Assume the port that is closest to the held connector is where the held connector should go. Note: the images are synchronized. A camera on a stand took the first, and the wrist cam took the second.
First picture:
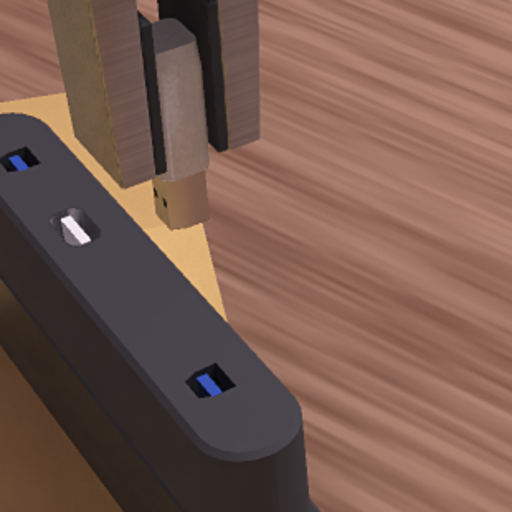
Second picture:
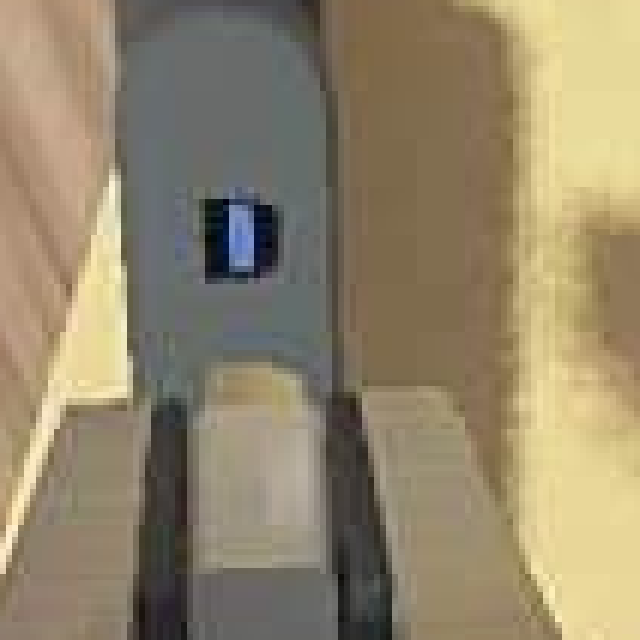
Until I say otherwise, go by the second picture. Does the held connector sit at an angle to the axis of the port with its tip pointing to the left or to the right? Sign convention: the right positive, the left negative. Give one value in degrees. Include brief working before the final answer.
Tip at (256, 410)
30 mm back along its center line: (262, 574)
If it were straight, that would be at (273, 579)
The difference has a component of 9.9 px to the left
At about 15.53 px/mm, that's 9.9 / 15.53 = 0.6 mm
Its rear end leans asin(0.6 / 30) = 1° that way, so its tip points to the right
Answer: 1

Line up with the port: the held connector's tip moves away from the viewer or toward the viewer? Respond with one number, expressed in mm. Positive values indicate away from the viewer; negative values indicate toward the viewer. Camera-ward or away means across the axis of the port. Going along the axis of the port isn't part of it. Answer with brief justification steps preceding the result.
The second picture: tip at (256, 410), port at (241, 239)
The first picture: tip at (181, 216), port at (209, 382)
Let g be the gap along the axis, d the offset away from the second picture's camera, and s the offset to the right in the second picture
s ≈ -0.3 mm
In the second picture it looks 13.5 mm out along the axis: 0.28 g + 0.96 d = 13.5
In the first picture it looks 30.4 mm out along the axis: 0.73 g + 0.61 d - 0.31 s = 30.4
Solving: g = 39.4 mm, d = 2.6 mm
Answer: -2.6
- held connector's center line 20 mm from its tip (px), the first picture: (171, 125)
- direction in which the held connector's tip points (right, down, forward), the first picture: [-0.03, 0.80, 0.60]
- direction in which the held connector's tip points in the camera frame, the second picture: [-0.02, -0.36, 0.93]
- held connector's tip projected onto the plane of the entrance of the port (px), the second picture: (241, 267)
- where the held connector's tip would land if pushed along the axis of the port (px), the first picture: (202, 373)
